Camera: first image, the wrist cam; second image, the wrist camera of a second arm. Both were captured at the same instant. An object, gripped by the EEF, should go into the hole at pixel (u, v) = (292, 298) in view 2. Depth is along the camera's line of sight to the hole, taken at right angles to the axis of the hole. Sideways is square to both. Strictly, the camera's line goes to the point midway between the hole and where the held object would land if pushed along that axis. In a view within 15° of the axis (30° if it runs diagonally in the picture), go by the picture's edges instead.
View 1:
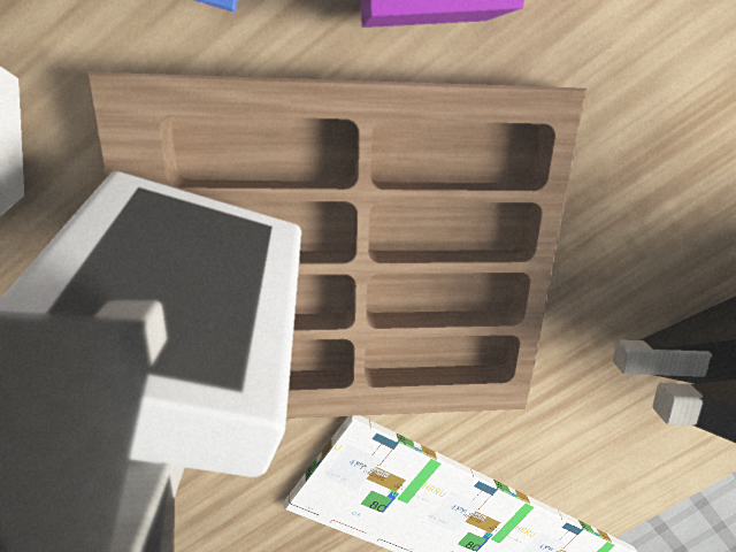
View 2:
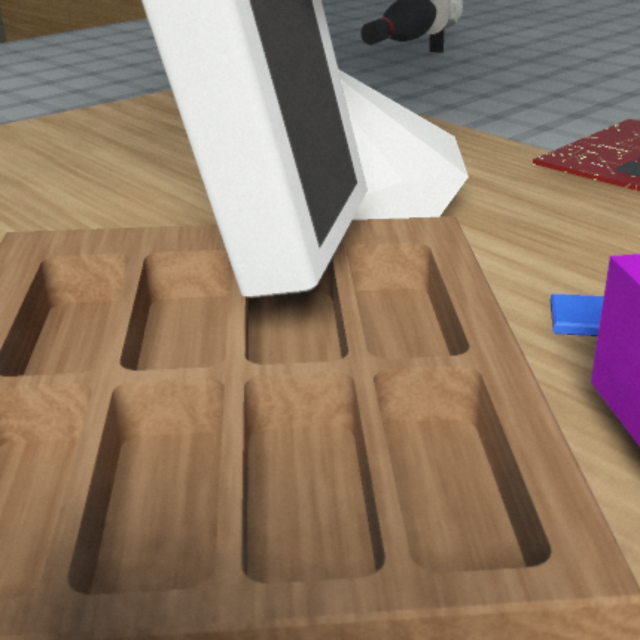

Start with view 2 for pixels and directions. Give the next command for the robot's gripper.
Tilt the object's tail end 14° right, pivoting on its leading end. Twist it 19° counterclockwise, as seen from its tail end. Move the object 4 mm left and 15 mm closer to the camera. Then guide it straight in.
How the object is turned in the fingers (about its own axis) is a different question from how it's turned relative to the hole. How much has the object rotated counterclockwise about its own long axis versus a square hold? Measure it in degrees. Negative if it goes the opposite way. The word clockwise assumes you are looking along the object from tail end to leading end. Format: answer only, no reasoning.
-19
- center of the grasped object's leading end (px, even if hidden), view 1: [205, 223]
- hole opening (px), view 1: [266, 233]
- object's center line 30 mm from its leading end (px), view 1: [177, 292]
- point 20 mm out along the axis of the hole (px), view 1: [259, 257]
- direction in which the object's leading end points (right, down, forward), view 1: [-0.07, -0.58, 0.81]
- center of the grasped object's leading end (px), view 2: [310, 240]
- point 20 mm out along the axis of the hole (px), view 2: [288, 203]
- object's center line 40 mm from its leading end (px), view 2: [255, 50]
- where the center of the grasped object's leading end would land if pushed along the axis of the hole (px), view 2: [310, 266]
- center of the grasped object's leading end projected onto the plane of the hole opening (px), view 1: [210, 217]
